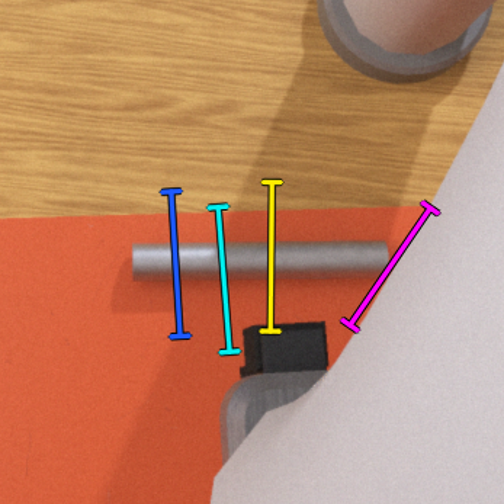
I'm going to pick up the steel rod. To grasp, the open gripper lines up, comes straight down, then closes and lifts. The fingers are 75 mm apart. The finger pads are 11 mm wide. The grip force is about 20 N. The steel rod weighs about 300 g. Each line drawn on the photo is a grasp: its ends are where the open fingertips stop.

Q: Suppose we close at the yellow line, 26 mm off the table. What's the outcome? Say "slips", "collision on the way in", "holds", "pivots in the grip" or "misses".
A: misses
